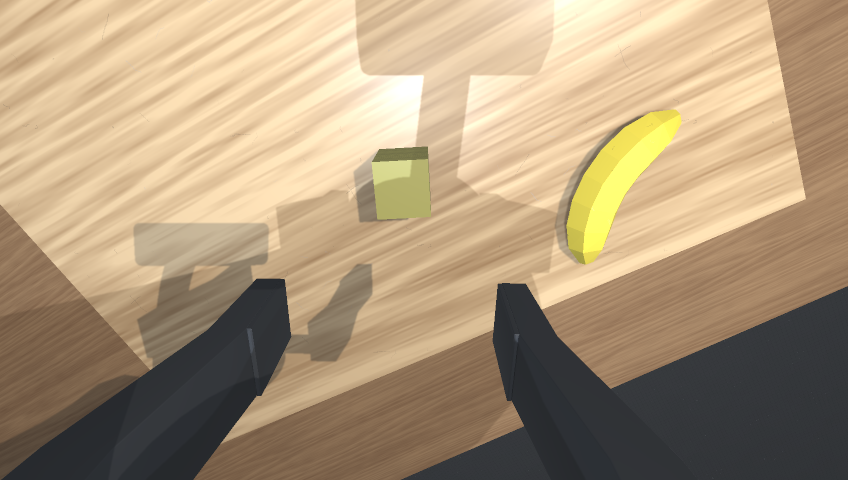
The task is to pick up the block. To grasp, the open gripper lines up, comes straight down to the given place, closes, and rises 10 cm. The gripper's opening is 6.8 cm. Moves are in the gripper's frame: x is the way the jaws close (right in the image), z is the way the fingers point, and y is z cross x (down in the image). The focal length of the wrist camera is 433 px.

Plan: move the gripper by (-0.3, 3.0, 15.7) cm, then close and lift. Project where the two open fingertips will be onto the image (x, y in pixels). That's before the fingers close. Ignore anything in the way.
(355, 229) and (454, 231)

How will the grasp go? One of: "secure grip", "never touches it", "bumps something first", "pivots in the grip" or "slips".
never touches it

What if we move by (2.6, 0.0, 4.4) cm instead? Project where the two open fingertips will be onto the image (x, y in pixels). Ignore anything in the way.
(381, 255) and (541, 258)

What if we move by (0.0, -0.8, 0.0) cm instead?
(286, 286) and (496, 291)

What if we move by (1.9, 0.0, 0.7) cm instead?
(349, 298) and (547, 302)

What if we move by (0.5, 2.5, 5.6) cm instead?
(339, 293) and (483, 296)
